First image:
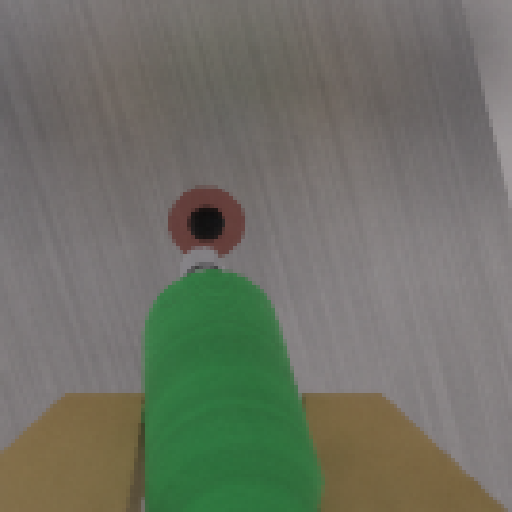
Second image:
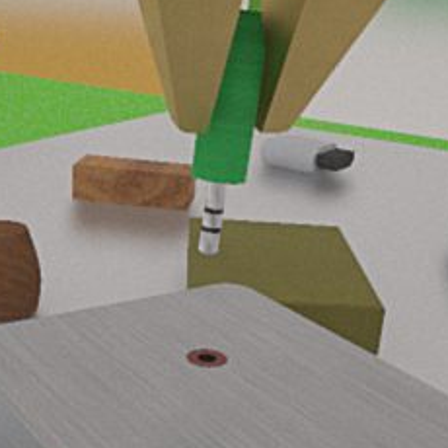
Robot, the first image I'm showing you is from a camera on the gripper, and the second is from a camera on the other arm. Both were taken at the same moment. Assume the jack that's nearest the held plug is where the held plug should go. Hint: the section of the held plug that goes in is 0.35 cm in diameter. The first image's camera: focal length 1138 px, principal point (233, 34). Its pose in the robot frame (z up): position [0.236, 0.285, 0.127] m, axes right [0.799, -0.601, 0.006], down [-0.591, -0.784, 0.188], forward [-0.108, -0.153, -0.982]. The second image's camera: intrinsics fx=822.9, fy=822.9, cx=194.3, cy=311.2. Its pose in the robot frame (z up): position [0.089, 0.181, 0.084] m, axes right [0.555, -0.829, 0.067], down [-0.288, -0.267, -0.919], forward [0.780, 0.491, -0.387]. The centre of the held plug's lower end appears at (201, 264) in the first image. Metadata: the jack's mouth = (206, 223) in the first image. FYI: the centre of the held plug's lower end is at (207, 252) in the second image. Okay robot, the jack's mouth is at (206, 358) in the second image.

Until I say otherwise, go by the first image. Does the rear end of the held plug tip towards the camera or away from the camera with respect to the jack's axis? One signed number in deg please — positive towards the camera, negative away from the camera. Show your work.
Tip at (201, 264)
30 mm back along its center line: (228, 450)
If it were straight, that would be at (191, 460)
The difference has a component of 10.7 px towards the camera
At about 15.49 px/mm, that's 10.7 / 15.49 = 0.7 mm
Its rear end leans asin(0.7 / 30) = 1° that way, so its tip points away from the camera
So: 1
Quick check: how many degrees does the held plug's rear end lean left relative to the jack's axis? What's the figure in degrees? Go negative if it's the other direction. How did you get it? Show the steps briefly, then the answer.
Tip at (201, 264)
30 mm back along its center line: (228, 450)
If it were straight, that would be at (191, 460)
The difference has a component of 36.8 px right
At about 16.82 px/mm, that's 36.8 / 16.82 = 2.2 mm
Its rear end leans asin(2.2 / 30) = 4° that way, so its tip points left
So: -4
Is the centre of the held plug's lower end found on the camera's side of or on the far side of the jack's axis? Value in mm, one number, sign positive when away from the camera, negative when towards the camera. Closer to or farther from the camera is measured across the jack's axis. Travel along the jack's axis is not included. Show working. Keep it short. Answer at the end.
The first image: tip at (201, 264), jack at (206, 223)
The second image: tip at (207, 252), jack at (206, 358)
Let g be the gap along the axis, d the offset away from the first image's camera, and s the offset to the right in the first image
s ≈ -0.3 mm
In the first image it looks 3.5 mm out along the axis: 0.34 g + 0.94 d = 3.5
In the second image it looks 19.4 mm out along the axis: 0.9 g - 0.41 d + 0.14 s = 19.4
Solving: g = 20.0 mm, d = -3.5 mm
So: -3.5
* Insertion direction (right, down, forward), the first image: [-0.01, -0.19, 0.98]
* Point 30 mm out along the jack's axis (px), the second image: (219, 205)
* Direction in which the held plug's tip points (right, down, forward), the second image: [-0.13, 0.93, 0.35]
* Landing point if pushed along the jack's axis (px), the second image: (200, 350)
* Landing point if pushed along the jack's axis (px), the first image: (205, 189)
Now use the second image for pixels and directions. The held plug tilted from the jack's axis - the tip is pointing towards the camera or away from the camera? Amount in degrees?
Towards, 3 degrees
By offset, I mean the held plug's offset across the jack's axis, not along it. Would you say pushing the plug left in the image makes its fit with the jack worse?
Yes
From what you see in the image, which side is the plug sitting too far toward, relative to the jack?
The left
